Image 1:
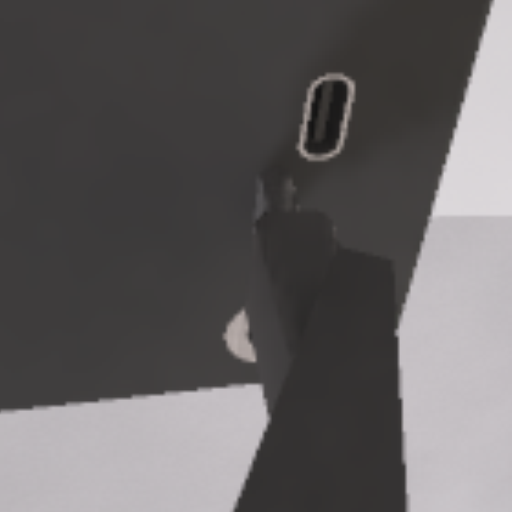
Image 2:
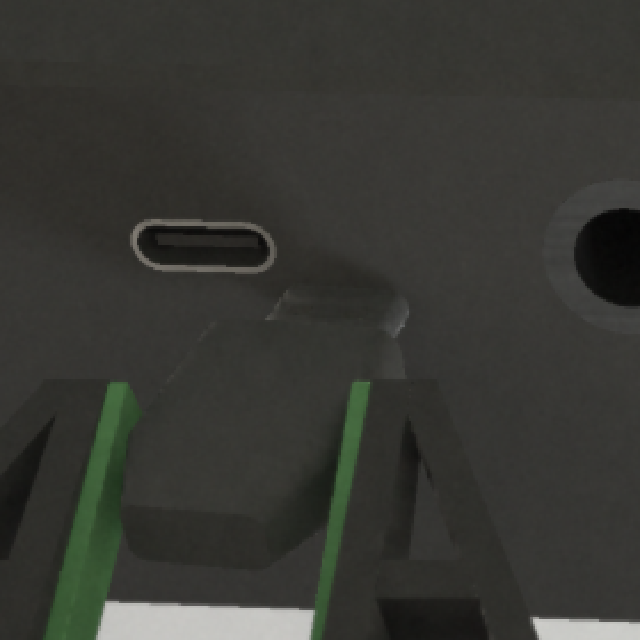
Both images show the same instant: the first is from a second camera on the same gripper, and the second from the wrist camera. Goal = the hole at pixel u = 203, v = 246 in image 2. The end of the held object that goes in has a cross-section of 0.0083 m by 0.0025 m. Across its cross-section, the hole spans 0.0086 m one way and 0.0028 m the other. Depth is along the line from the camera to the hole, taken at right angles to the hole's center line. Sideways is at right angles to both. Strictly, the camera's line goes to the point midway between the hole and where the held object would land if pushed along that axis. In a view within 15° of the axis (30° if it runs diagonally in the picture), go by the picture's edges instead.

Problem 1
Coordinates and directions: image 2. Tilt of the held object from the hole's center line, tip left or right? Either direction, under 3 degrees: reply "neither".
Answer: neither
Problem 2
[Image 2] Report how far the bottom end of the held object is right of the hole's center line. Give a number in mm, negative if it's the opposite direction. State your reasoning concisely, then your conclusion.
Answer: Tip at [348, 301], hole at [203, 246]
Gap along the axis ≈ 0.5 mm
Pushed straight in, it lands at [350, 297]
Its miss has a component of 151.2 px right
Scale that way ≈ 16.2 px/mm
Offset = 151.2 / 16.2 = 9.3 mm
Final answer: 9.3
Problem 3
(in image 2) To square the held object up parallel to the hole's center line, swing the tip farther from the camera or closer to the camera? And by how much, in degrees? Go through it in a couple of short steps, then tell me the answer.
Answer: If it were straight, the held object would be seen about 32° from end-on
It's seen about 38° from end-on
Its back end leans 38 - 32 = 6° farther from the camera, so its tip points closer to the camera
Final answer: farther, 6 degrees
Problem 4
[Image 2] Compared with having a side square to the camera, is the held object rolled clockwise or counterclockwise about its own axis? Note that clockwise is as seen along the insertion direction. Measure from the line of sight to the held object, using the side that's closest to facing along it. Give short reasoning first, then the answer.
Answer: Across its tip, its midline runs from [287, 297] to [409, 305]
Square to the camera, that would run from [292, 266] to [403, 336]
So it's rolled about 35° counterclockwise
Final answer: counterclockwise
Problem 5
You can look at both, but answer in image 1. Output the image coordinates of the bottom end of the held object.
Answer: [271, 202]
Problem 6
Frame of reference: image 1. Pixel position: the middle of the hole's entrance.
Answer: [326, 118]
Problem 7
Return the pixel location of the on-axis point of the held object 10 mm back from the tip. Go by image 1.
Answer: [293, 289]
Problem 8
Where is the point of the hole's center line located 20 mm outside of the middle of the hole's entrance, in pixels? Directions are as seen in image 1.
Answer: [394, 315]
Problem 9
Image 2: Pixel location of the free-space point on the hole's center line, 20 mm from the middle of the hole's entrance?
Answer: [86, 403]
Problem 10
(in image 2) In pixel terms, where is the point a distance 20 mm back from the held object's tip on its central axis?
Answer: [230, 484]
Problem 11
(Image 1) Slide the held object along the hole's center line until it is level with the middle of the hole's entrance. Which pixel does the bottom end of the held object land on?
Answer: [269, 197]
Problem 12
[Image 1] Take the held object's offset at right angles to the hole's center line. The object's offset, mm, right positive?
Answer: -6.2 mm
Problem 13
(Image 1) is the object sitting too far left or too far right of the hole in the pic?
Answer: too far left
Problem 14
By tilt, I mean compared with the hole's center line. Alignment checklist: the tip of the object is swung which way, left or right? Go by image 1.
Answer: right
